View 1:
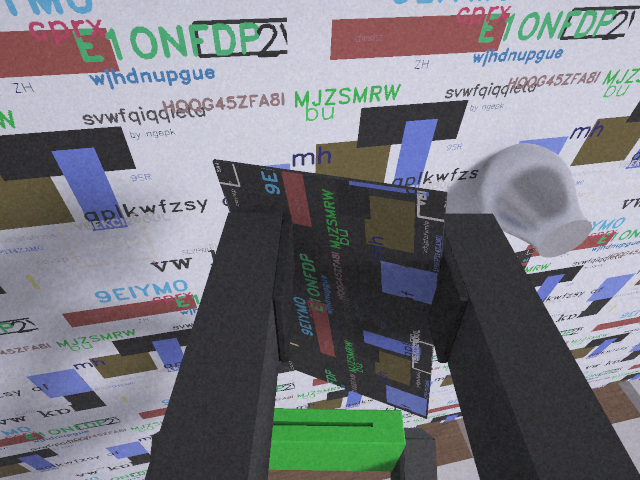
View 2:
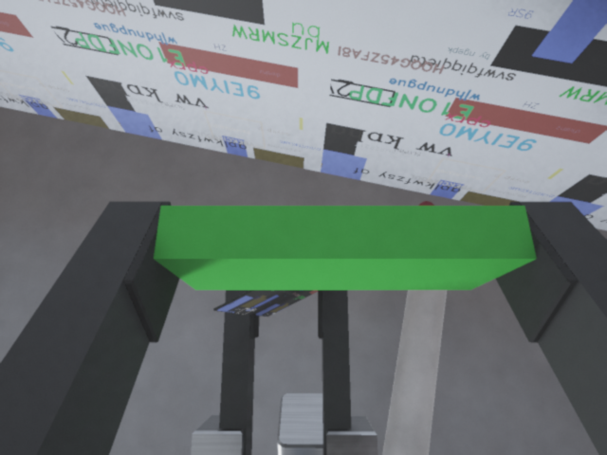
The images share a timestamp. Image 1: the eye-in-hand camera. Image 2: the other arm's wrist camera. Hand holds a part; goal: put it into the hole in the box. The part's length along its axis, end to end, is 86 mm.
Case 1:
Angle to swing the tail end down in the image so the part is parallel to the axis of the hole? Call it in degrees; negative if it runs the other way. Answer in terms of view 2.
+6

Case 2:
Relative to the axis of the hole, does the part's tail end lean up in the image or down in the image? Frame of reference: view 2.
up

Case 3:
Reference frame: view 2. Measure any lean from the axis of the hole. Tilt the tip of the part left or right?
Right

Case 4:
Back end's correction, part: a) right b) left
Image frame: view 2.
b

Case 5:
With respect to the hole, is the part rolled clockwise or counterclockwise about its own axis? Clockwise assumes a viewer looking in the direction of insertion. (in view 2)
clockwise

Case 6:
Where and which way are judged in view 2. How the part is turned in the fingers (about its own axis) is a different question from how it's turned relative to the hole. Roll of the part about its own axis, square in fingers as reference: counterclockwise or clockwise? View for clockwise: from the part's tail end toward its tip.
clockwise

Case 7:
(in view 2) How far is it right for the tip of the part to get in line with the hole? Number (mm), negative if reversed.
+16.3

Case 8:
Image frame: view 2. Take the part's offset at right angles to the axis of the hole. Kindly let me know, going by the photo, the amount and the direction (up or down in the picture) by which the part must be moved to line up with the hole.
Down, 2.8 mm

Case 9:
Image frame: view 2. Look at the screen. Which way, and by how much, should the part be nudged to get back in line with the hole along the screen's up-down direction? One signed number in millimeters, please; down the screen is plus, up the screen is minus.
+2.8 mm
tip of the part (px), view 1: (348, 389)
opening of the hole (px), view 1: (302, 423)
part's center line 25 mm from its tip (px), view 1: (342, 346)
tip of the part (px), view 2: (276, 278)
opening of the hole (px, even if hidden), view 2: (322, 268)
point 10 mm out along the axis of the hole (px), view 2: (321, 276)
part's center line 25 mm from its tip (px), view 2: (288, 285)
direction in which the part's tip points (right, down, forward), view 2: [-0.15, -0.25, -0.96]
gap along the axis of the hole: 25.1 mm
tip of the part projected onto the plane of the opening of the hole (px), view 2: (271, 260)
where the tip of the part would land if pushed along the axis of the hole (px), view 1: (344, 416)

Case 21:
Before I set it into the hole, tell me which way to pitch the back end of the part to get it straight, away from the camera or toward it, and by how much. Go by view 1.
Toward the camera by 5°

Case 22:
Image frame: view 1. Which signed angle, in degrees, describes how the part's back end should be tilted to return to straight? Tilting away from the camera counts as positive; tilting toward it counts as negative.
-5°
